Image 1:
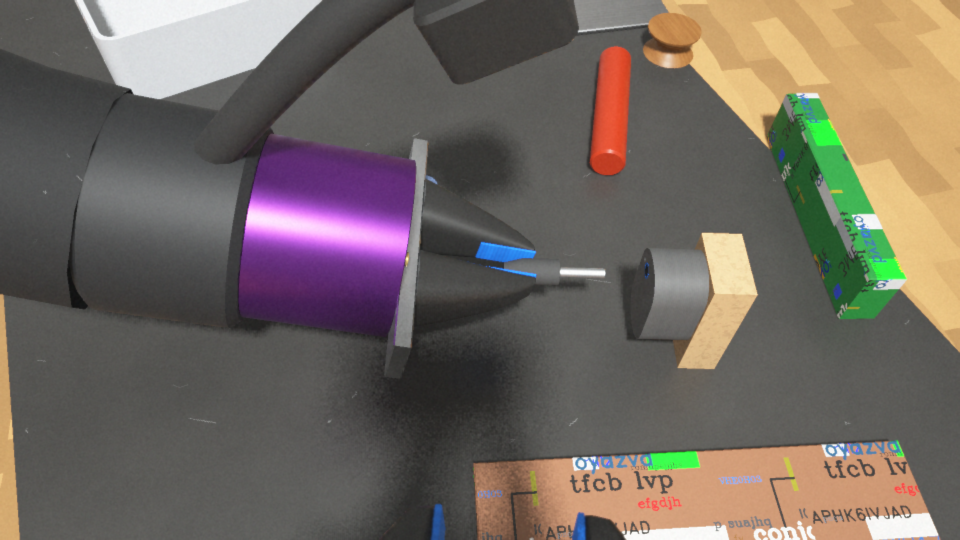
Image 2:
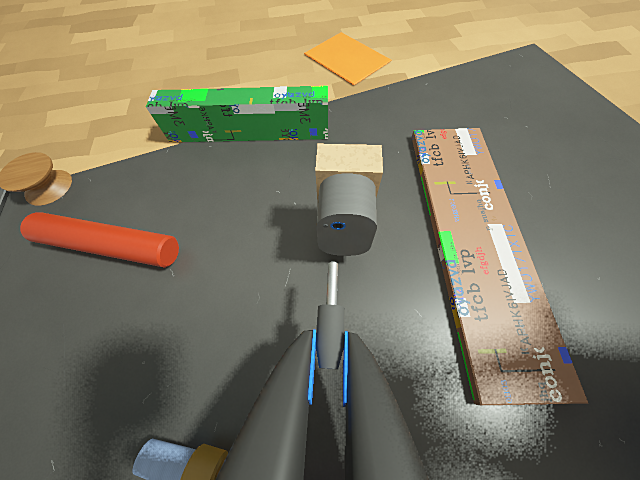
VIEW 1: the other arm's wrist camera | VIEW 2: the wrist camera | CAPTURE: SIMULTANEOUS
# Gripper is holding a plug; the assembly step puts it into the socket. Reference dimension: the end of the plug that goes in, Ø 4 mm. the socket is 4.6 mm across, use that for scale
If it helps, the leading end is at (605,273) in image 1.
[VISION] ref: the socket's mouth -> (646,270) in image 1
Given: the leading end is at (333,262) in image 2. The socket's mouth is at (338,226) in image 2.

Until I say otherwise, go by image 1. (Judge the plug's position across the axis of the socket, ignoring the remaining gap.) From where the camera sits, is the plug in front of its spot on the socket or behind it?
behind
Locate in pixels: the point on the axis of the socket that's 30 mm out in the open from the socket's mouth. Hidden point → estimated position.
(566,268)
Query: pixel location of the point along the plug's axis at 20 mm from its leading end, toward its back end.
(553,272)
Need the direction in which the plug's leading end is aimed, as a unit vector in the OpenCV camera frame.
[1.00, 0.03, 0.01]
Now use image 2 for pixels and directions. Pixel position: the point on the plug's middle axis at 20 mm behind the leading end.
(331,312)
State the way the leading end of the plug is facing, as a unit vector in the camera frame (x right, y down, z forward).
[0.06, -0.90, 0.44]
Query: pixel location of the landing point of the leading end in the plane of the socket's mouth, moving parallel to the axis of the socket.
(334,231)
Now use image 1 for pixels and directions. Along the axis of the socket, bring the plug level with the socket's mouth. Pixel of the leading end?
(643,274)
